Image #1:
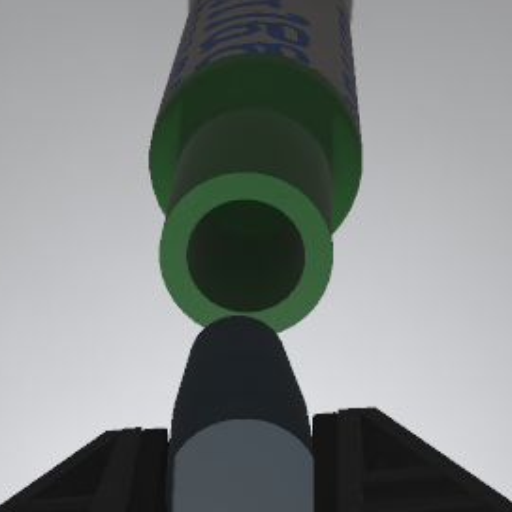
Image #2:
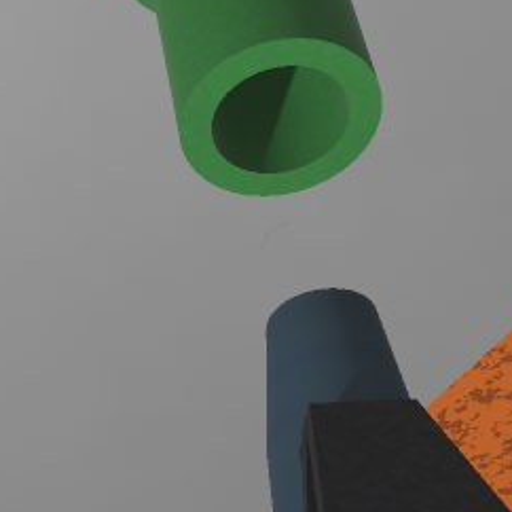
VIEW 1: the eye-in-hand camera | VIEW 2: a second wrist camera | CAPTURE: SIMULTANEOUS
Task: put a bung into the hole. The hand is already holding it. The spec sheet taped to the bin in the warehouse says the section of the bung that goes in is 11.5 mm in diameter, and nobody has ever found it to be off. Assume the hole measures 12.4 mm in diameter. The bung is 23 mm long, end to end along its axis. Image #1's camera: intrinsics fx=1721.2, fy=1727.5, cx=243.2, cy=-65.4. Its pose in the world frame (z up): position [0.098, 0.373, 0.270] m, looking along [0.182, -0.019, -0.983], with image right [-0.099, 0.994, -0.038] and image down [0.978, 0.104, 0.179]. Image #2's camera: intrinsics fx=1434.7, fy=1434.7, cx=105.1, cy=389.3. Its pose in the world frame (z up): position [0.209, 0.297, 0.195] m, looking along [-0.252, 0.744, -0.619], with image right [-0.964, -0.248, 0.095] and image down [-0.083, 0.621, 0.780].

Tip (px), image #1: (237, 360)
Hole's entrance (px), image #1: (245, 256)
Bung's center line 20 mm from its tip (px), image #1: (242, 474)
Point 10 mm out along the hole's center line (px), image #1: (242, 293)
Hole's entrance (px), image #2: (280, 121)
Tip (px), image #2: (321, 323)
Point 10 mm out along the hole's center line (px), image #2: (300, 200)
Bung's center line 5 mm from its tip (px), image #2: (331, 375)
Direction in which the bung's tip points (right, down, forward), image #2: [-0.06, -0.82, 0.58]
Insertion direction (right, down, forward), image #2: [-0.09, -0.78, 0.62]
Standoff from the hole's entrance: 23.7 mm
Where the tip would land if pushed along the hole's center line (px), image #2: (271, 122)
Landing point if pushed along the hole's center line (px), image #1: (247, 263)

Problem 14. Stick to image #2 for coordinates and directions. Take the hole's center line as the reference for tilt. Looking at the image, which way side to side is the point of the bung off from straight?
Right

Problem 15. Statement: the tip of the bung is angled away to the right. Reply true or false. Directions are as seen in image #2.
true

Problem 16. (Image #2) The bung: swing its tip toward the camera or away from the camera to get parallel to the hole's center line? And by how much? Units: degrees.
Away, 2.5°

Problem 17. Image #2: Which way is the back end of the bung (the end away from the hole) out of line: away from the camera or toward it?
Away from the camera

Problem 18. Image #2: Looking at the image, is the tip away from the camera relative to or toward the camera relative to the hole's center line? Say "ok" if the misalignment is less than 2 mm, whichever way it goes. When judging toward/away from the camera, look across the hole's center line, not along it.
ok
